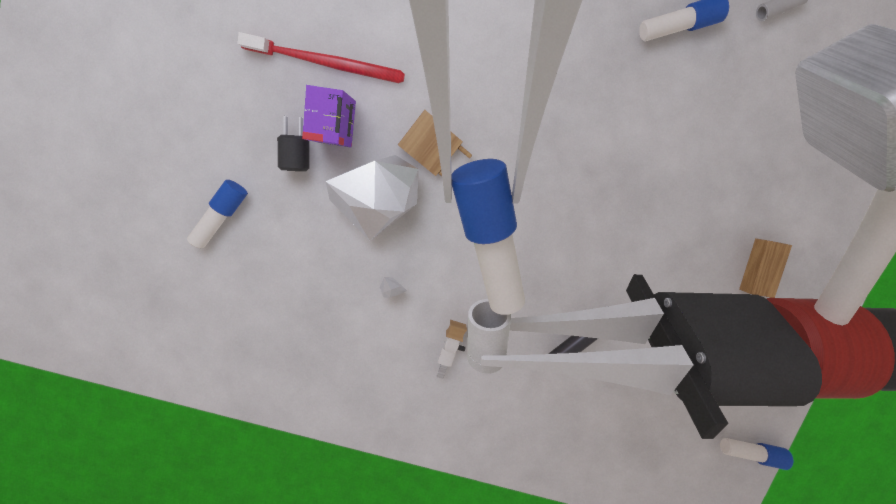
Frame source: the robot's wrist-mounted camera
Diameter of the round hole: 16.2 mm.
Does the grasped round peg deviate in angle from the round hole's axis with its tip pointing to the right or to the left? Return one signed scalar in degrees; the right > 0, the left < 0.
14

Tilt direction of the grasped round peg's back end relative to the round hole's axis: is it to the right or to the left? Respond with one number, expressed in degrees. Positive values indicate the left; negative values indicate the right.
14

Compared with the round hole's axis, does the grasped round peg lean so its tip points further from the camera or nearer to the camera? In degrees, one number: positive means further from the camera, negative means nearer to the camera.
-4

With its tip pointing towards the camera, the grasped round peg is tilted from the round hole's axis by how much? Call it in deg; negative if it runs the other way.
4

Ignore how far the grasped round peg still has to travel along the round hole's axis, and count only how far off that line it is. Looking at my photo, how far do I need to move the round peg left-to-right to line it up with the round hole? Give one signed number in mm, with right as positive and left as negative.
-7.7 mm

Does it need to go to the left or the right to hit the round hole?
left

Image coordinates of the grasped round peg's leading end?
x=507, y=304

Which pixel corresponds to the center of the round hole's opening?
x=489, y=314

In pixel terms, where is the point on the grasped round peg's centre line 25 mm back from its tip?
x=497, y=259

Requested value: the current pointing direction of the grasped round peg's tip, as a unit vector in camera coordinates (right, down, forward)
[0.25, 0.81, 0.53]

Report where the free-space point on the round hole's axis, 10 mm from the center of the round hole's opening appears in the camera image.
x=490, y=299

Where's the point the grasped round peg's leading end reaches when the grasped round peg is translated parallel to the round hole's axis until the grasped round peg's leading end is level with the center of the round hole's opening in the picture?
x=506, y=315

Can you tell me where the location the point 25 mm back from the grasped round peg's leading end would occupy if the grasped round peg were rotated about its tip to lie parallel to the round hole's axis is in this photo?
x=512, y=262

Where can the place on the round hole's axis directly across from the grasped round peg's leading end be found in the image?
x=490, y=303
